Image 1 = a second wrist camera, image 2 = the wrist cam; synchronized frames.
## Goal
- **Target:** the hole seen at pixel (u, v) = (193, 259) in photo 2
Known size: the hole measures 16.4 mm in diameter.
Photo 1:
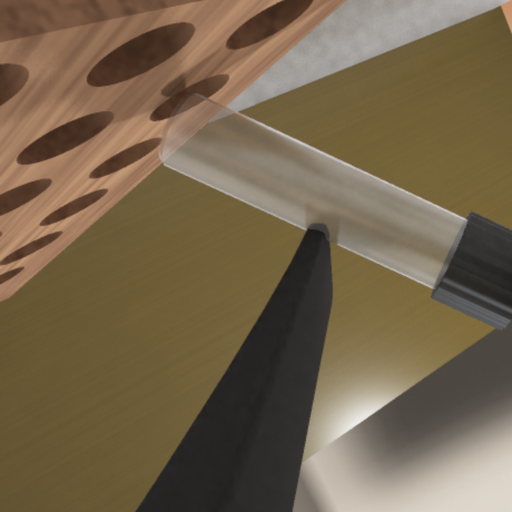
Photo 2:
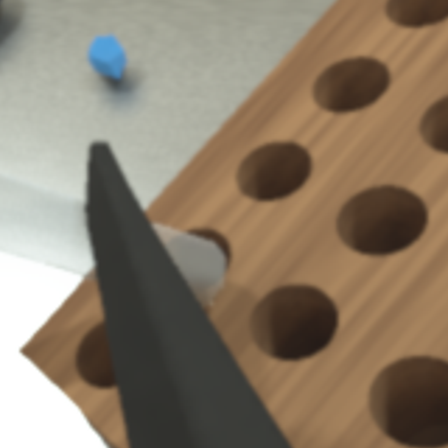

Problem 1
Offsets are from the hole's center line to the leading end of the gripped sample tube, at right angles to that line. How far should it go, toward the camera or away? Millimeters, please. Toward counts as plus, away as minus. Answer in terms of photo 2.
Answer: -9.3 mm

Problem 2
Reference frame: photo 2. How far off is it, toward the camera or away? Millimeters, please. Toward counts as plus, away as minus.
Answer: +9.3 mm

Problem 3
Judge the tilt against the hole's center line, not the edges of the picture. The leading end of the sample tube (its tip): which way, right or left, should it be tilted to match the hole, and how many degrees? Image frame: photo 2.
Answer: Left, 32°
